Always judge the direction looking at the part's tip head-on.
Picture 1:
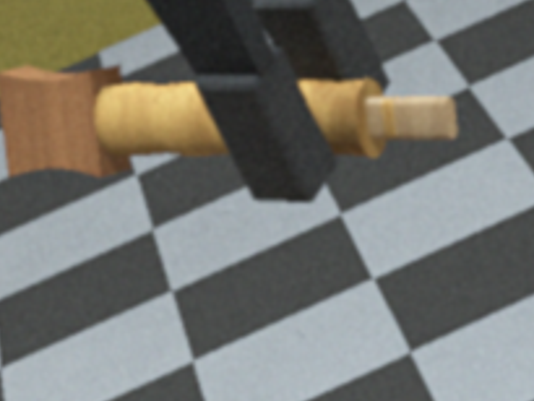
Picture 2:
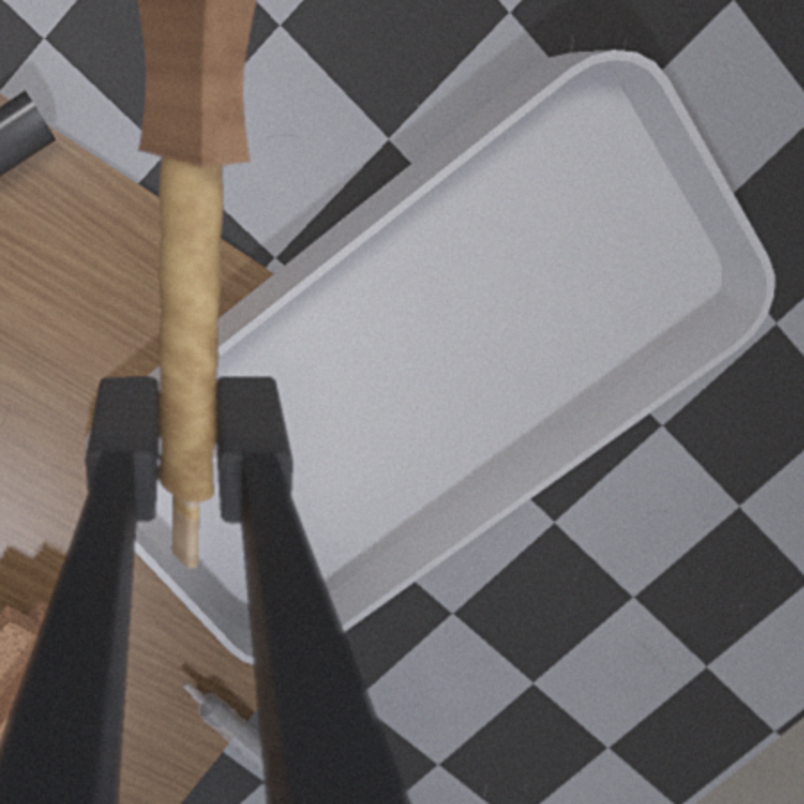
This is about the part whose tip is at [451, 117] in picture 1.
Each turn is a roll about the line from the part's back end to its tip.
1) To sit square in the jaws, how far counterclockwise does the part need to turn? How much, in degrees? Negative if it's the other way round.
31.8
